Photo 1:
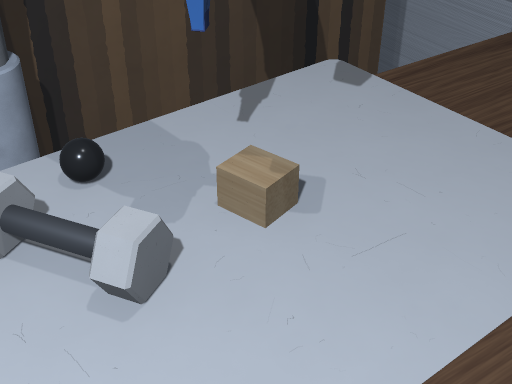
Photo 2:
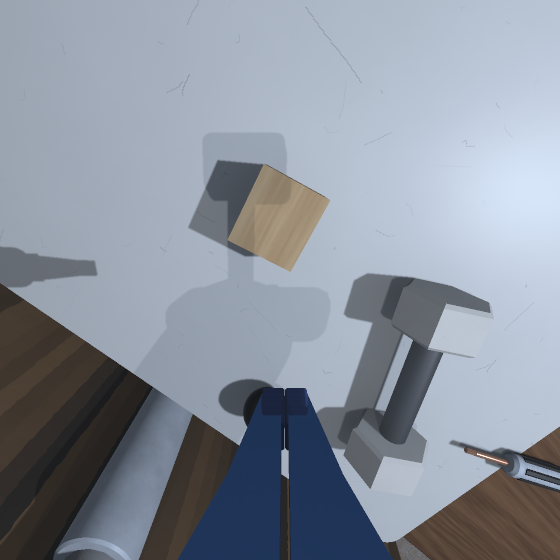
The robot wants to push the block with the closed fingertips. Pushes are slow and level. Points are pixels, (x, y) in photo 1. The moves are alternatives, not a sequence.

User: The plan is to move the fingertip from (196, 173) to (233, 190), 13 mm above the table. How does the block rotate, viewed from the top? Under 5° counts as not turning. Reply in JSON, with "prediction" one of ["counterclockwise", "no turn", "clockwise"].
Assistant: {"prediction": "counterclockwise"}

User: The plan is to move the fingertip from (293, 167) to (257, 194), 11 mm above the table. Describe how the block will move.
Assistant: It slides along with almost no turn.

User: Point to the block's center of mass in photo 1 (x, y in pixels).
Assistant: (257, 185)

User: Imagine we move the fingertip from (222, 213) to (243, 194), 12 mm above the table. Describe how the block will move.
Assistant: It slides, and turns clockwise by about 25° (seen from above).

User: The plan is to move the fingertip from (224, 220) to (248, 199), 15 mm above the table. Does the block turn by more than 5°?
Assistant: No.
